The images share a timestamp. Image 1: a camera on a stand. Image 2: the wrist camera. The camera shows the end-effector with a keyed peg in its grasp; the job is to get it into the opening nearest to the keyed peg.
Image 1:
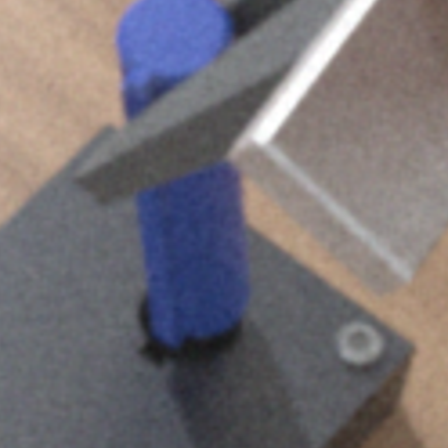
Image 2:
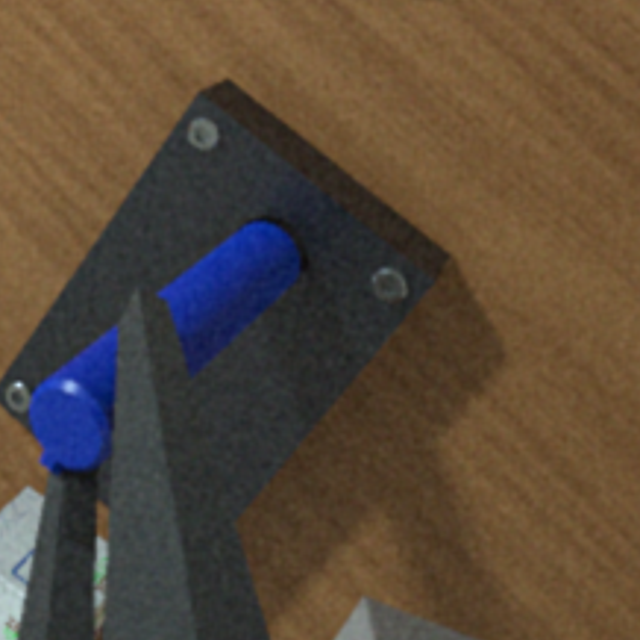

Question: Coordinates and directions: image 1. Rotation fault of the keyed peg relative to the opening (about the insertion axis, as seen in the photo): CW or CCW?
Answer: CCW

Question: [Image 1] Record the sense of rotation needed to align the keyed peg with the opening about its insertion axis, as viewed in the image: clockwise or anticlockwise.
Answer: clockwise

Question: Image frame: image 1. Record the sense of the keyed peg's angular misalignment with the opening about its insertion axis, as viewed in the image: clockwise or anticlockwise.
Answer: anticlockwise

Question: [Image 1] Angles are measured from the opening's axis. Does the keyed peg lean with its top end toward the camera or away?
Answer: toward

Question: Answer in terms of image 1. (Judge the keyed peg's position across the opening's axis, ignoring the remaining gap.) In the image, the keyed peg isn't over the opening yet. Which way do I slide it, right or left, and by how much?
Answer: Left, 0.8 mm

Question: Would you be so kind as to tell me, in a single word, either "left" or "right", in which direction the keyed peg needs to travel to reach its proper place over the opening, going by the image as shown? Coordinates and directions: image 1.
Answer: left

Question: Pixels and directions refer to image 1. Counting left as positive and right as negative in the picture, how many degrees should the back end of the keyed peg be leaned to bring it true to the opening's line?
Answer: -6°

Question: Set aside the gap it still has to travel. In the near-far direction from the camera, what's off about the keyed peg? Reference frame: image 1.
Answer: It's too far from the camera.

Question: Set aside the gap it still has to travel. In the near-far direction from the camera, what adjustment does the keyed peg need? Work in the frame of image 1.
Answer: Move it nearer the camera.
